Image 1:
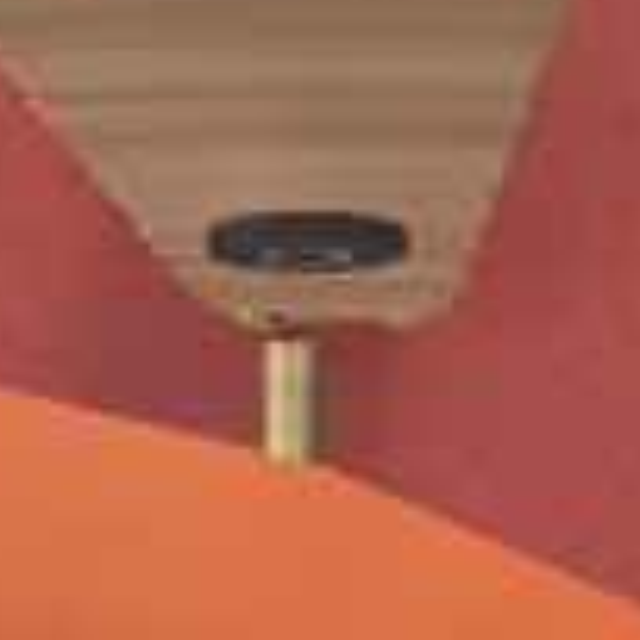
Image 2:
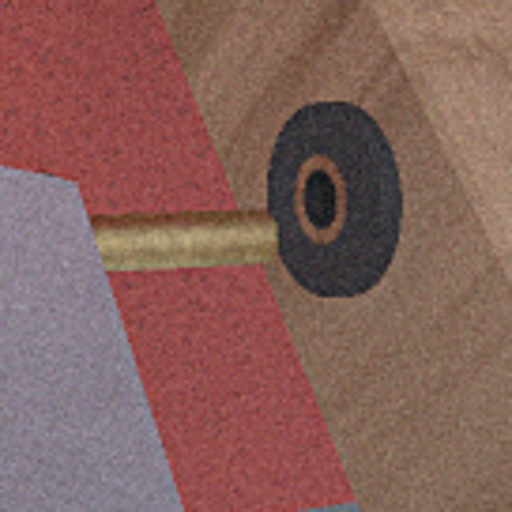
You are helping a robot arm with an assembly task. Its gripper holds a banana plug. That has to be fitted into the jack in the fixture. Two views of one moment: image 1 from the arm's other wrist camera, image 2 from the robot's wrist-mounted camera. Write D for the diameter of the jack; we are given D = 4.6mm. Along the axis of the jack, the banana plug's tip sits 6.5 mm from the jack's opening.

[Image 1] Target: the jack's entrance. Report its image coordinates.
(307, 256)
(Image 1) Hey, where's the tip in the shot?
(290, 335)
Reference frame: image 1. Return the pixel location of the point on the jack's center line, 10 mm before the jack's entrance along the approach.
(305, 387)
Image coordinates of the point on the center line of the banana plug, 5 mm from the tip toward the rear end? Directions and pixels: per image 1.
(289, 404)
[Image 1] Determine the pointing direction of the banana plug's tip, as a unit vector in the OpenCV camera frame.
[0.00, -1.00, -0.06]
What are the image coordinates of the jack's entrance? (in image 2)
(320, 199)
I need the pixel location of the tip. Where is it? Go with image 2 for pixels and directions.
(269, 236)
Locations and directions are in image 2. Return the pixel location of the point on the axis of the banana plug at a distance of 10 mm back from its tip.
(148, 241)
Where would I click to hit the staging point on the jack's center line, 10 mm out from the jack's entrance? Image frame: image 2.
(206, 202)
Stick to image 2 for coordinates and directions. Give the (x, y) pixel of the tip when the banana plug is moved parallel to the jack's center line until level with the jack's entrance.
(344, 233)
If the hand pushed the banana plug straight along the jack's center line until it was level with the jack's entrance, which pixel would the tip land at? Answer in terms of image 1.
(291, 247)
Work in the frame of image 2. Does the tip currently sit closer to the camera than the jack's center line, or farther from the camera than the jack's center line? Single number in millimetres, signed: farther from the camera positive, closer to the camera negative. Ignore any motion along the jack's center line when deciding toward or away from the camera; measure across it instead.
-2.8
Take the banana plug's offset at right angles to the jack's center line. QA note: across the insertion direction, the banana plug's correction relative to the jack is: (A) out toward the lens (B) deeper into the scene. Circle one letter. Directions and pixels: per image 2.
B
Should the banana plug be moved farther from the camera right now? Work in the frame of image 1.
Yes
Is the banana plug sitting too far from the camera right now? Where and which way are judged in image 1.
No
